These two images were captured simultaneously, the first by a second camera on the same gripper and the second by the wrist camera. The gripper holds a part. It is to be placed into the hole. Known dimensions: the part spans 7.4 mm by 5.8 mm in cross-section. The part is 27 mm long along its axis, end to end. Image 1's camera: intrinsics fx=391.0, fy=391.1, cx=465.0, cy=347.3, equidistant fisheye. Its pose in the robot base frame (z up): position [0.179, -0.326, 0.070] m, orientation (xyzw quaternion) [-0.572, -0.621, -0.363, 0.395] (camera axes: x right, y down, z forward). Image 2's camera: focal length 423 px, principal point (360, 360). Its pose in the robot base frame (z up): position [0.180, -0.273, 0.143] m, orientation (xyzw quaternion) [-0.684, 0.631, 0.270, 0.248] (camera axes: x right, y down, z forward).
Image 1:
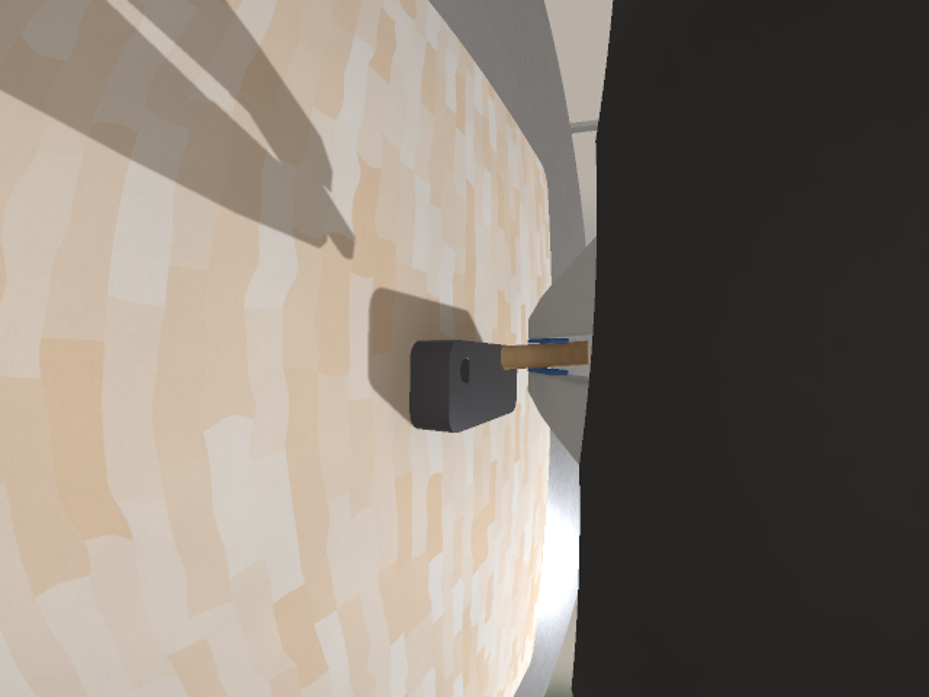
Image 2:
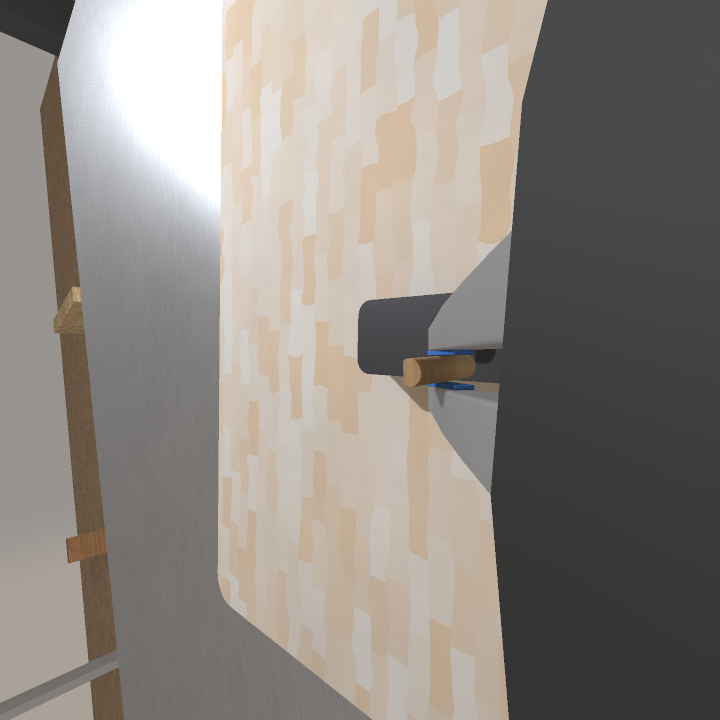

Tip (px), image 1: (504, 357)
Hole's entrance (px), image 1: (466, 370)
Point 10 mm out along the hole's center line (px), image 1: (494, 371)
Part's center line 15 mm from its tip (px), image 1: (550, 355)
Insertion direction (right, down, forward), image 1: [-0.91, 0.00, 0.42]
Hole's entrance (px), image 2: (482, 351)
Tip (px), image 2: (464, 365)
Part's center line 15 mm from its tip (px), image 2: (436, 369)
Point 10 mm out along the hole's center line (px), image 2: (467, 351)
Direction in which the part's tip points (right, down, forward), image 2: [0.70, -0.06, 0.71]
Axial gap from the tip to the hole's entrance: 13.8 mm
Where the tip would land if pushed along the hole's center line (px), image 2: (485, 365)
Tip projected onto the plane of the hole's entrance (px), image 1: (464, 357)
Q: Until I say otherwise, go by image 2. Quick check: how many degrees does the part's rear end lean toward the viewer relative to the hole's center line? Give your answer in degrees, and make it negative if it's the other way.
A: -1
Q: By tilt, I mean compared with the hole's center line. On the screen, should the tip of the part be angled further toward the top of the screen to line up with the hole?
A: No
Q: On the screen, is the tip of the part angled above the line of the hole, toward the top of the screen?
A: Yes
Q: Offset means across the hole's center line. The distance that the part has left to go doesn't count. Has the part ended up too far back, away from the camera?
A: No
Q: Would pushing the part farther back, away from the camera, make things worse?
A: No
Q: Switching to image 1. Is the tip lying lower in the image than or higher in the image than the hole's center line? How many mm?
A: Higher, 4.4 mm
